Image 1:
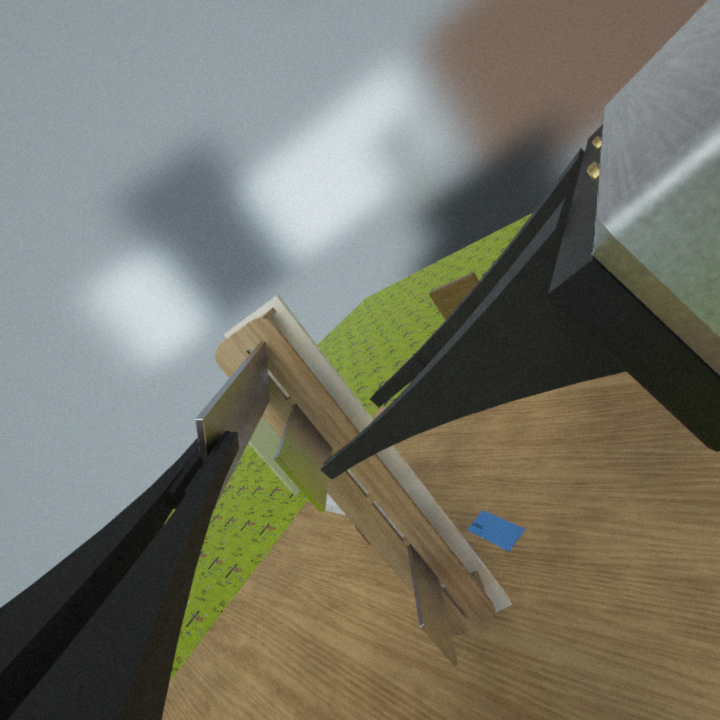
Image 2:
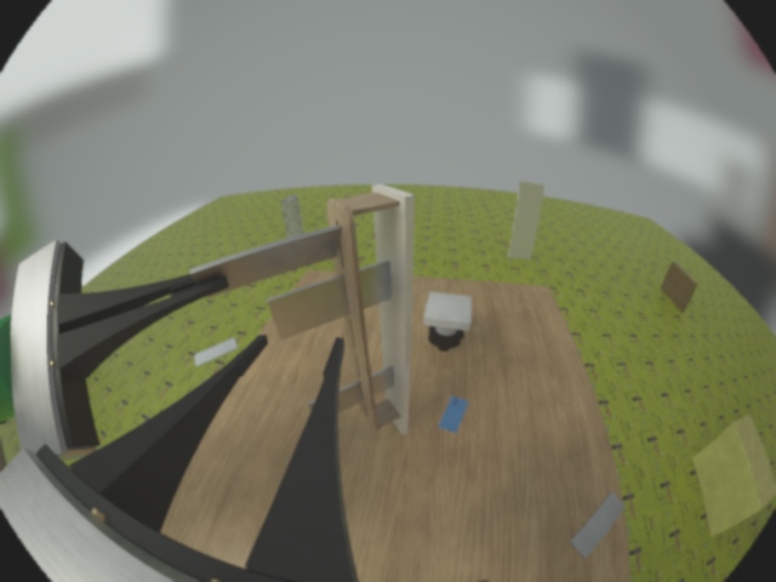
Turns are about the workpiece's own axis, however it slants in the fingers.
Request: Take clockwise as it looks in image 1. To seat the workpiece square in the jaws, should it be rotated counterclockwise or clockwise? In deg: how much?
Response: 0 degrees
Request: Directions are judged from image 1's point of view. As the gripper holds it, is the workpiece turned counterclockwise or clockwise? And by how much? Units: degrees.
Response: 0 degrees
